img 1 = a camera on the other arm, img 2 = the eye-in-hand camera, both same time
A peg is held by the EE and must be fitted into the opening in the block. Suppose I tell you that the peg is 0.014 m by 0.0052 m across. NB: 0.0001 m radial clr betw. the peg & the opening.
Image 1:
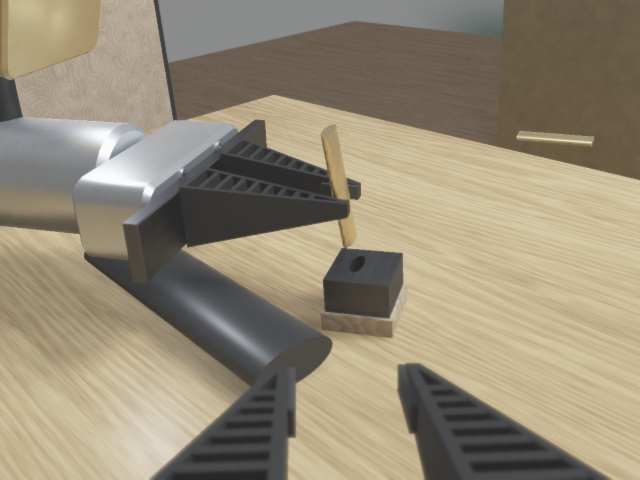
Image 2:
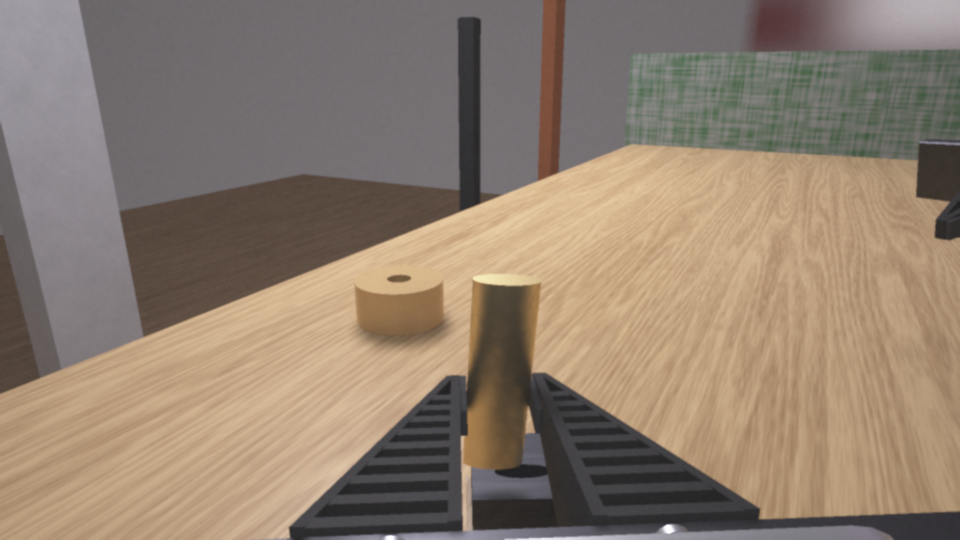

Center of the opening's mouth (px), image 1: [357, 263]
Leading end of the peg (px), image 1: [349, 239]
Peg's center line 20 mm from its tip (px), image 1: [341, 195]
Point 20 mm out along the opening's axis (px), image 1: [355, 219]
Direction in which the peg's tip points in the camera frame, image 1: [0.18, 0.87, 0.45]
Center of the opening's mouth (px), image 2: [523, 471]
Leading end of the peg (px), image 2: [492, 461]
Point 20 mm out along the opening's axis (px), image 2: [525, 399]
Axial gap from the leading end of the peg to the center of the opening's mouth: 0.66 cm
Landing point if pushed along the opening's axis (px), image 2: [492, 485]
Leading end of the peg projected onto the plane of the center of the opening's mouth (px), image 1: [350, 254]
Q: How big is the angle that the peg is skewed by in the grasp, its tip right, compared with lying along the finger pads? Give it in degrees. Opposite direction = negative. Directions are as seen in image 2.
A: -3.3
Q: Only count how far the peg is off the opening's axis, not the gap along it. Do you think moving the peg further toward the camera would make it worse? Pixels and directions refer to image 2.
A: Yes
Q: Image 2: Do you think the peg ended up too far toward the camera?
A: Yes
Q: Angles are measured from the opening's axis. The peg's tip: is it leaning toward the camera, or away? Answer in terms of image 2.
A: away
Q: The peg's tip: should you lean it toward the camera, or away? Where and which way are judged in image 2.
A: toward
